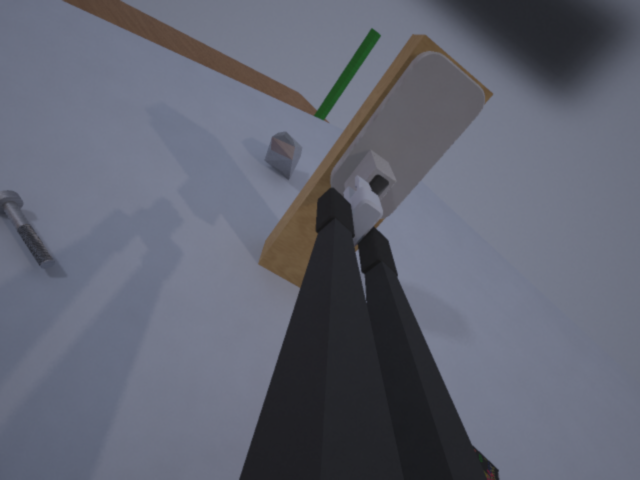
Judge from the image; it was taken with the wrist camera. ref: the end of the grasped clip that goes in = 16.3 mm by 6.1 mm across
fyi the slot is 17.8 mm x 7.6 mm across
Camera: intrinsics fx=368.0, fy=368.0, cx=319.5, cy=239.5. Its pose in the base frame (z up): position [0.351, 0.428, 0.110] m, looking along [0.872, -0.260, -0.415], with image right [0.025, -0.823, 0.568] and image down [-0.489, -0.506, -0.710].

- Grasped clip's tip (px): [351, 192]
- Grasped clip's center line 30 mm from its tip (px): [355, 223]

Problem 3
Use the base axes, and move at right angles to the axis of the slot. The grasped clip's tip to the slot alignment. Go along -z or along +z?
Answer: +z

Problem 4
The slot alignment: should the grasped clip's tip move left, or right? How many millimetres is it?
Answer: Right, 8 mm

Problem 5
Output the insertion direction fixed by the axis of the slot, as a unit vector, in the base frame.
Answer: [1.00, 0.00, 0.00]
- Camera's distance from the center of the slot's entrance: 16.6 cm
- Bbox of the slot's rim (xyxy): [352, 172, 390, 212]

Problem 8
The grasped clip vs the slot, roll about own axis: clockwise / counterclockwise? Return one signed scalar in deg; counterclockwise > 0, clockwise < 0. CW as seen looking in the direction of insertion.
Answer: -1

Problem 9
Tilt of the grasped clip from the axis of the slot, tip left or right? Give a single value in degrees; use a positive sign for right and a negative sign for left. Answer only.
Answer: 0
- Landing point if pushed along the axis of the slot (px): [350, 184]
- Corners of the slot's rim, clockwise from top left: [377, 172], [390, 182], [365, 212], [352, 203]
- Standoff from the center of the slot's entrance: 10 mm

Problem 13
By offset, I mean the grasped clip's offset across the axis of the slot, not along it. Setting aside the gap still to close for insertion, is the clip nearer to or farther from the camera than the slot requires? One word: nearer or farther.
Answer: nearer

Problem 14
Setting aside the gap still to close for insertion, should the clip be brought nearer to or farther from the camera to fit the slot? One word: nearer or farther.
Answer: farther
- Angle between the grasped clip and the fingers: 2 deg

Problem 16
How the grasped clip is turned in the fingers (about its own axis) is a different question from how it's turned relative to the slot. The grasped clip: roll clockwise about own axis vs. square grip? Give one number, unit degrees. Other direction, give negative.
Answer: -9
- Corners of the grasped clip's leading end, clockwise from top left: [357, 174], [368, 183], [346, 209], [335, 201]
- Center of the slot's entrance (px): [371, 193]
